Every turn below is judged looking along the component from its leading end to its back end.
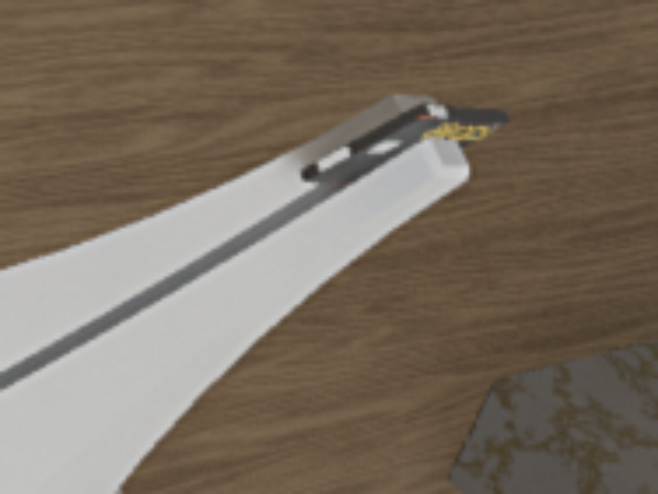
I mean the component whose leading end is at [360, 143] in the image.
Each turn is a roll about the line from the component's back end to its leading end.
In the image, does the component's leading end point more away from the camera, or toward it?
toward
